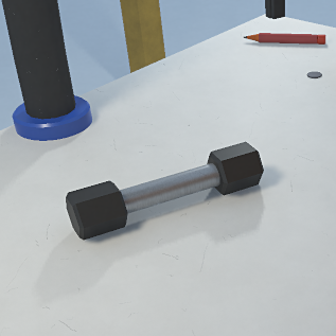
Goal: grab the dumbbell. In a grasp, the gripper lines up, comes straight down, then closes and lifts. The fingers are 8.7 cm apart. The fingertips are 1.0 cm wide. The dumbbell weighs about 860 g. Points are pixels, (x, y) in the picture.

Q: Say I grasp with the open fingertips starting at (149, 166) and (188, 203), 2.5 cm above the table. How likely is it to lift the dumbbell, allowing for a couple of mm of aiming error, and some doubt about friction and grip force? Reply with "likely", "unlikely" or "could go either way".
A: could go either way
